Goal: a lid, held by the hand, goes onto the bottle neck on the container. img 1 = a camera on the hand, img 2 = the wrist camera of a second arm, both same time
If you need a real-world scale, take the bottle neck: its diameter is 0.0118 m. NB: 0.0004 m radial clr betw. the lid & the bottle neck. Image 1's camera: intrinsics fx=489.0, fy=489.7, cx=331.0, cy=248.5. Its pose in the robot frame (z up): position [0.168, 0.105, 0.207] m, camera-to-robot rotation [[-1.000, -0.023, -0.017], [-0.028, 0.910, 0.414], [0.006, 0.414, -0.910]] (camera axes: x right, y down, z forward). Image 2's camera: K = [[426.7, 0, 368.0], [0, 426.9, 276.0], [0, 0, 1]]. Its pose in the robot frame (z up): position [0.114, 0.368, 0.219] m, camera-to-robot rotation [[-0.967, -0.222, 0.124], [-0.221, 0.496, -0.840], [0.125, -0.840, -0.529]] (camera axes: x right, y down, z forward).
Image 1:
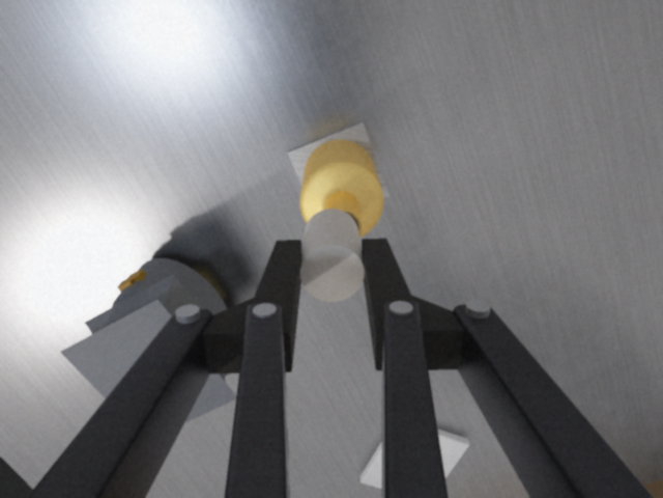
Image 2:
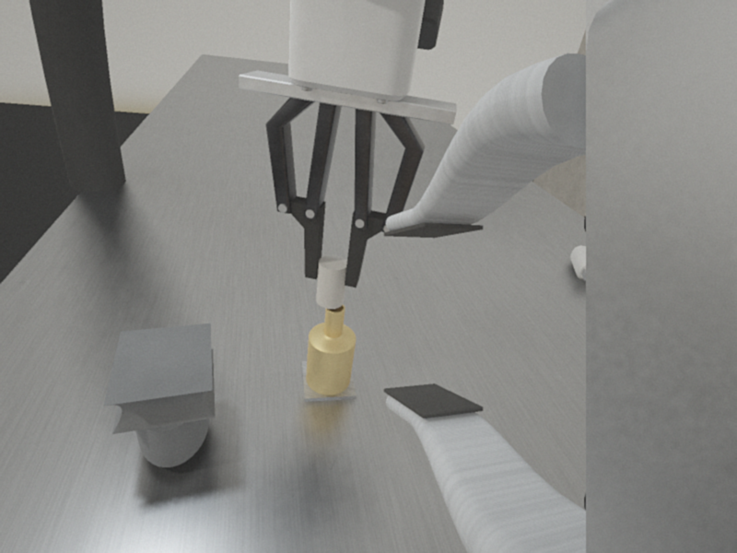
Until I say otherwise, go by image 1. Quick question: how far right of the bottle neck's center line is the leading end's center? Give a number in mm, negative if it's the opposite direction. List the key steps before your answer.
Leading end at (331, 233), bottle neck at (343, 227)
Gap along the axis ≈ 4.0 mm
Pushed straight on, it lands at (331, 228)
Its miss has a component of 12.2 px left
Scale that way ≈ 3.16 px/mm
Offset = 12.2 / 3.16 = 3.9 mm
So: -3.9
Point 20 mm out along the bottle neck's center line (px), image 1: (345, 254)
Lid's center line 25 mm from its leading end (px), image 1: (332, 270)
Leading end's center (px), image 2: (329, 300)
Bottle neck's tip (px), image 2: (335, 307)
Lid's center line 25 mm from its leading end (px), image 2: (333, 265)
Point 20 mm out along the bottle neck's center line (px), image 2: (338, 279)
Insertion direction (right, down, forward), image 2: [-0.12, 0.84, 0.53]
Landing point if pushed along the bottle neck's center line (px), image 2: (329, 306)
